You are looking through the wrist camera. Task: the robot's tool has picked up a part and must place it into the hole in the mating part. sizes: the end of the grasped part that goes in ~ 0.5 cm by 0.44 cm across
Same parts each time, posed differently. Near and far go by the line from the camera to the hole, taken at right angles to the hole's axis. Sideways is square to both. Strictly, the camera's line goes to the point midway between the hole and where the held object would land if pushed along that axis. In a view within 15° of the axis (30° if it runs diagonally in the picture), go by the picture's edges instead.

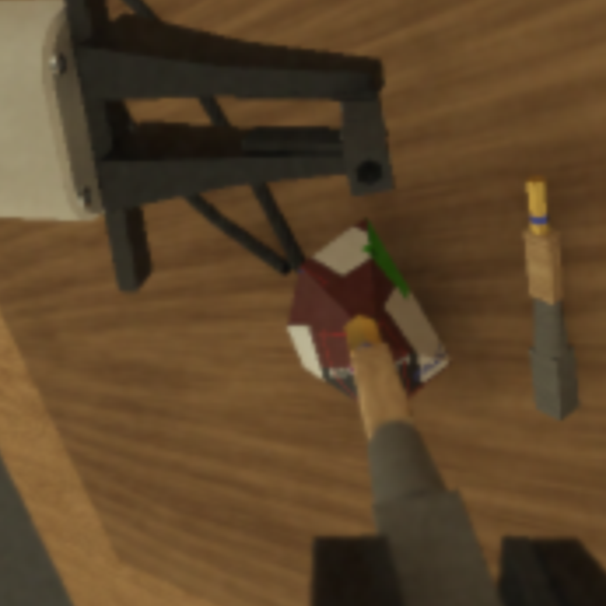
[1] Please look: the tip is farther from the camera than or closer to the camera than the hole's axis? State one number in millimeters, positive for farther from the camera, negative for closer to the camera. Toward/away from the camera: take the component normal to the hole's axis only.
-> -2

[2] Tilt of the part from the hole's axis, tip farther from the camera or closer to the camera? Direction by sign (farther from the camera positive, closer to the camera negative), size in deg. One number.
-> 9

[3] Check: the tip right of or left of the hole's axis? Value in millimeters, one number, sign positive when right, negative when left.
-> -4

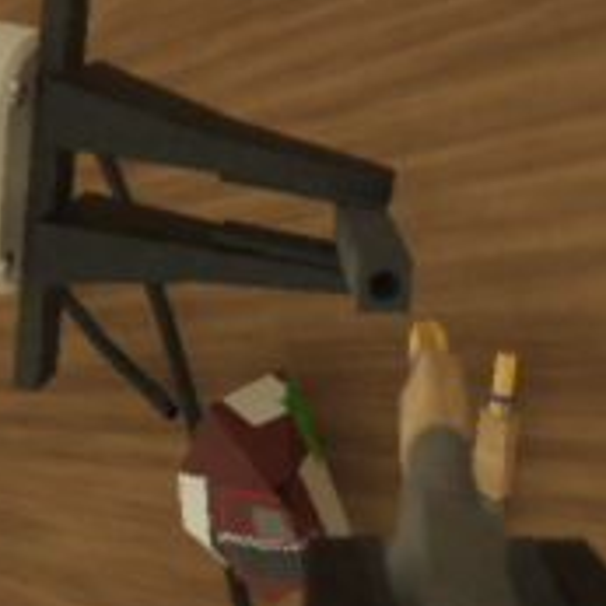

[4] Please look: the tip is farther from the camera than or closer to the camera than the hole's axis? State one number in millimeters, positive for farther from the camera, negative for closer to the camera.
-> 1

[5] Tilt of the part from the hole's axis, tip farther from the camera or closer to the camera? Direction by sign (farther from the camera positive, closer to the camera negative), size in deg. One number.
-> 4

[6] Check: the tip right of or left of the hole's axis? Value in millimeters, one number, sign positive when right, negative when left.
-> 3
